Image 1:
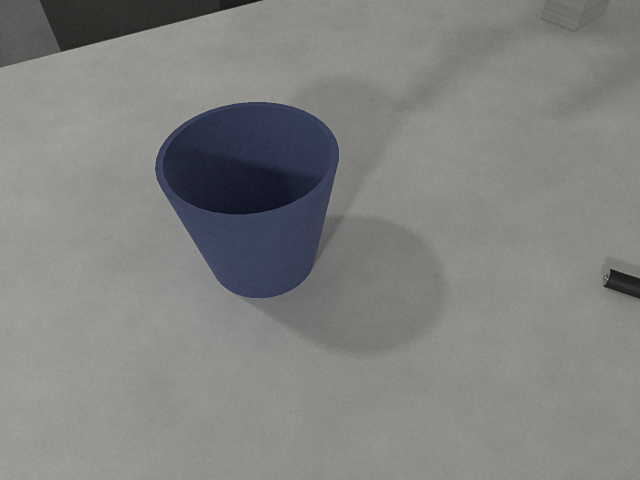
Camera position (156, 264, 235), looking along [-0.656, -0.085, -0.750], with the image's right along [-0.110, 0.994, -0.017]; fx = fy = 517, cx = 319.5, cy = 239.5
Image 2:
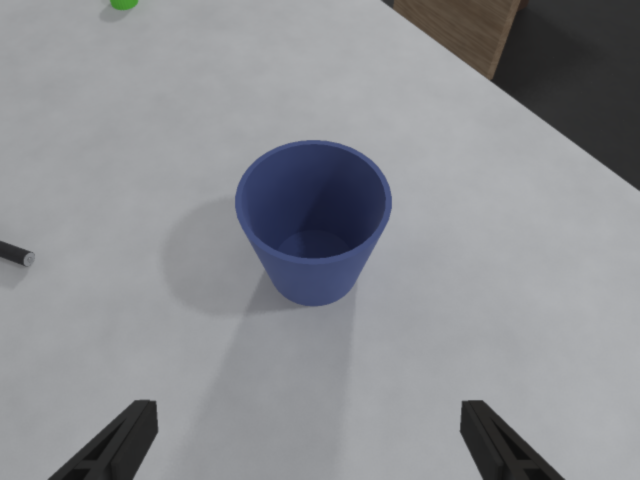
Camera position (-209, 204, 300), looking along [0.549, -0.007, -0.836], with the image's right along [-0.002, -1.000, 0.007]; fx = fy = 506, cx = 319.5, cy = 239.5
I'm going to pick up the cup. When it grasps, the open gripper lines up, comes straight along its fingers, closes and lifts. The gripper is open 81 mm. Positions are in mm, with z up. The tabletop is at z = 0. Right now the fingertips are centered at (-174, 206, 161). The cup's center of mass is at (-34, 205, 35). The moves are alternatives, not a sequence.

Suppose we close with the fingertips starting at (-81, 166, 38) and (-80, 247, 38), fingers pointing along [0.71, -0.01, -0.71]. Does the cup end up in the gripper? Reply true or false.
false

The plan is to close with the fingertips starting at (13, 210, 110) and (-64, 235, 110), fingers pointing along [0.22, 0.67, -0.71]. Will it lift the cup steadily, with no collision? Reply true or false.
false

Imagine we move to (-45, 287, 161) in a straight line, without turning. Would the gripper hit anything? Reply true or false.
false
